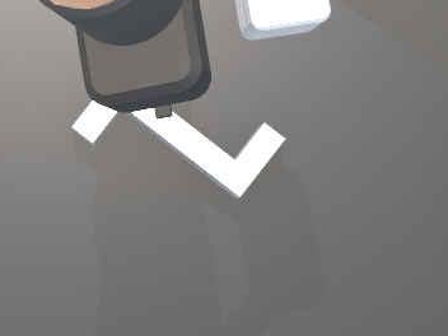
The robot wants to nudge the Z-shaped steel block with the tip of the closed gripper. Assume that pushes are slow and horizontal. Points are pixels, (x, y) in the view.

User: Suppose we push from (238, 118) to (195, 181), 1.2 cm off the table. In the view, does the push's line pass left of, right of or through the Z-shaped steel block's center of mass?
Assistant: Right of it

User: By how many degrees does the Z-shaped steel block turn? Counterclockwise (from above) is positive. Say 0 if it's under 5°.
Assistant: -29
